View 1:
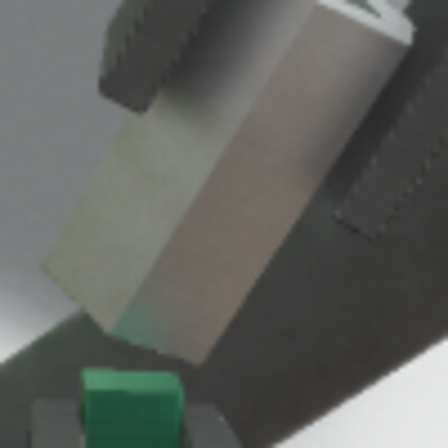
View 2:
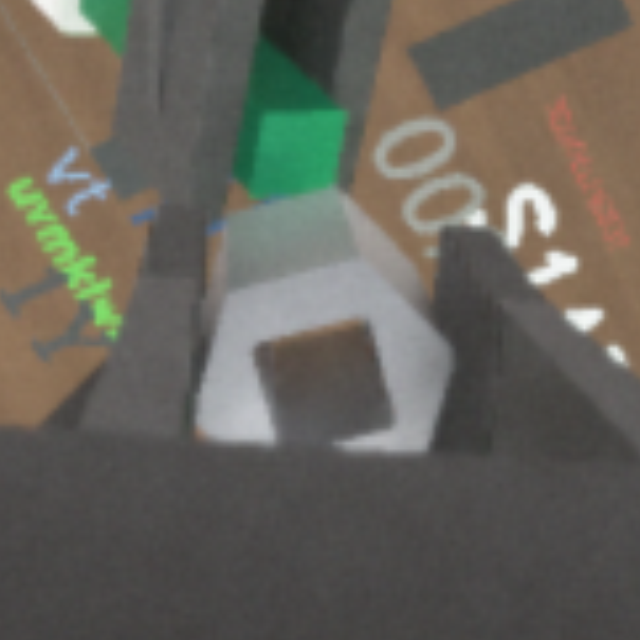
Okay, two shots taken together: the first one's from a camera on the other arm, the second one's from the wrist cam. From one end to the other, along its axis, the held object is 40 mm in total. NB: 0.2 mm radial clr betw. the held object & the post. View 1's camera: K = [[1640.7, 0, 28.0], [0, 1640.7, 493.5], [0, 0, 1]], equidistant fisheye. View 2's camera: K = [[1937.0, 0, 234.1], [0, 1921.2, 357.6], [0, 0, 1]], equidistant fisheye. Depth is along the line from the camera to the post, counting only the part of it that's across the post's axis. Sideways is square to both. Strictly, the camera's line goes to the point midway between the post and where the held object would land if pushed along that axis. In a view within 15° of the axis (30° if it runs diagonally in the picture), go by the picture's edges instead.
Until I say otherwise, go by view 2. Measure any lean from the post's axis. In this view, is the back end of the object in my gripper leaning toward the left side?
Yes
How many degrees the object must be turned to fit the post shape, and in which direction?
19° clockwise
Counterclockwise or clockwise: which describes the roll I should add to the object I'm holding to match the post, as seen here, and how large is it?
Clockwise, 19°.
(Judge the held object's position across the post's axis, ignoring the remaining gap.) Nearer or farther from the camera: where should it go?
nearer
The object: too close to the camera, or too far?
Too far
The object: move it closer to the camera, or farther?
Closer
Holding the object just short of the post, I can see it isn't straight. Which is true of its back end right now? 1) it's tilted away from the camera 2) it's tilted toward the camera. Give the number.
2
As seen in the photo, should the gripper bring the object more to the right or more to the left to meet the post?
It should bring it more to the right.
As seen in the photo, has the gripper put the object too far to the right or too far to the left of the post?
It has put it too far to the left.
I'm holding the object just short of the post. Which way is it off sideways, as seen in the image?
Left.
